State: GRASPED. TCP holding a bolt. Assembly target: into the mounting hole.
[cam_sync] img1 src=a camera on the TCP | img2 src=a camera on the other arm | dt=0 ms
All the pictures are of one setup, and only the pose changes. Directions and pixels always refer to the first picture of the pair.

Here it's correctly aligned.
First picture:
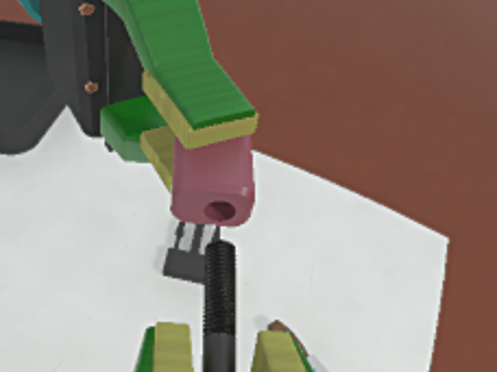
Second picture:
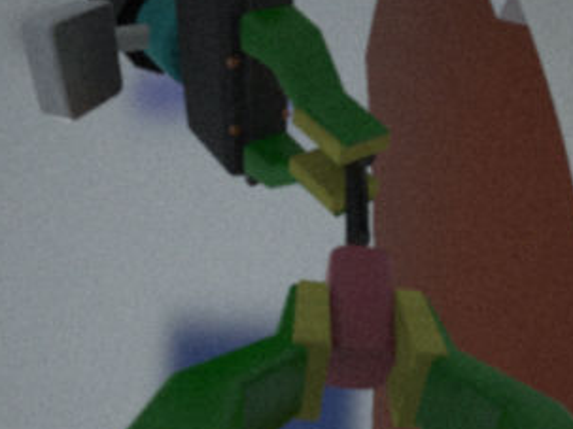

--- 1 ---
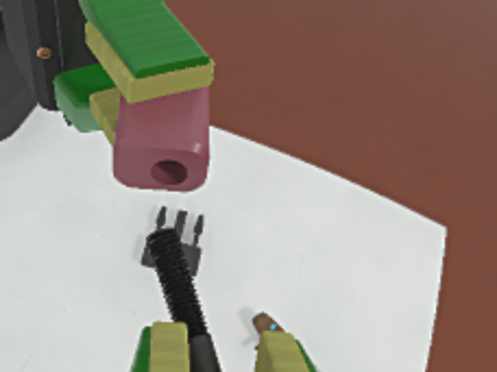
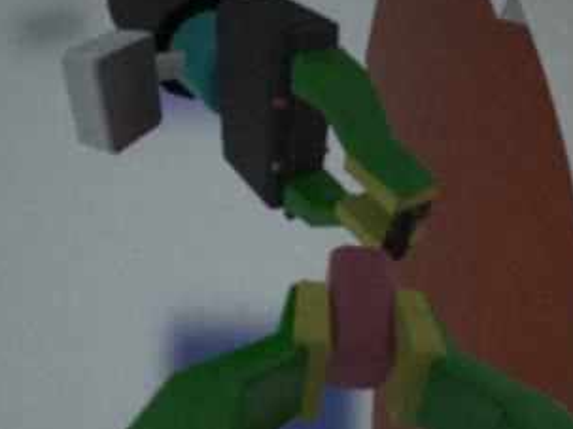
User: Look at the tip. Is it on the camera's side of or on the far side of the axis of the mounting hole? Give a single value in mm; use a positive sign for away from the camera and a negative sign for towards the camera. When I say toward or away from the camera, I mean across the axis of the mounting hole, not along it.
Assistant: 11

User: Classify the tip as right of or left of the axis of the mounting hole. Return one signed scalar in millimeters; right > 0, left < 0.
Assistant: -1
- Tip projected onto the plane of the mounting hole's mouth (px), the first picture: (163, 202)
